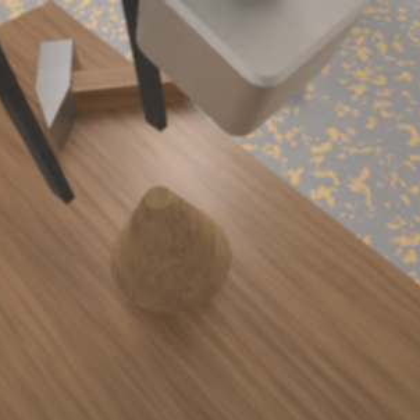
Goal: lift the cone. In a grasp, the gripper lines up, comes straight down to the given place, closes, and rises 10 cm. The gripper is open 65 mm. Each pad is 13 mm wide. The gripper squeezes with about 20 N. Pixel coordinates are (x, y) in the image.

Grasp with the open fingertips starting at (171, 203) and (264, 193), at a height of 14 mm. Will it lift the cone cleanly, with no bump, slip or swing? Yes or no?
No
